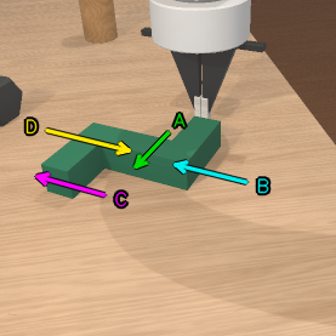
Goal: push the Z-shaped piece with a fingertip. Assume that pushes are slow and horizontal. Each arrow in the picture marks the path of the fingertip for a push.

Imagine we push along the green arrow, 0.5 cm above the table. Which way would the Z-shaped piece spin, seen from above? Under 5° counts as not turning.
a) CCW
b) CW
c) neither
c
